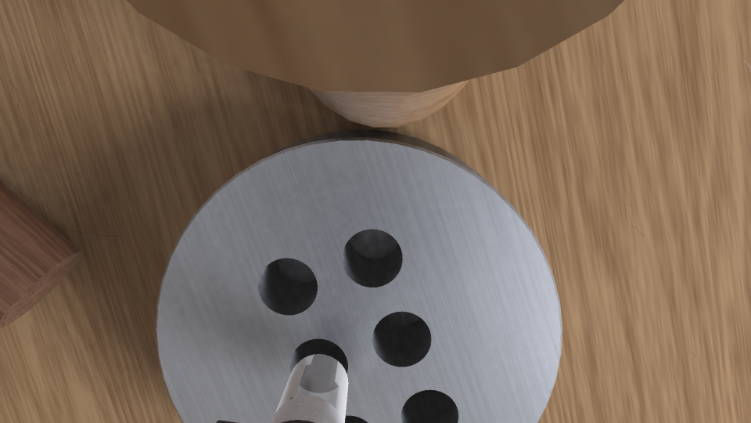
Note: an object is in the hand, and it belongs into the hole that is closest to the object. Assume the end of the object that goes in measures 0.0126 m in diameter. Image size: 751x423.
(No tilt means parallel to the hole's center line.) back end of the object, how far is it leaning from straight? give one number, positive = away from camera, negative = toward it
-9°
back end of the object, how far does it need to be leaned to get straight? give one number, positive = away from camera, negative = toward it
+9°
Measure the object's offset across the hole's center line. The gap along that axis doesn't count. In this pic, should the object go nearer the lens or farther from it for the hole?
Farther
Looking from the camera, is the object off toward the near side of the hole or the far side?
Near side
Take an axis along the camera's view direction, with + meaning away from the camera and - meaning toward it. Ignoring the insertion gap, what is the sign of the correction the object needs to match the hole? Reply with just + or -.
+
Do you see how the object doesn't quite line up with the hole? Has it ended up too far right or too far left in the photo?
It's ended up too far right.
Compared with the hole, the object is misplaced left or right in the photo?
Right
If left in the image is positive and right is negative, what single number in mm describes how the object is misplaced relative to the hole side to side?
-0.8 mm
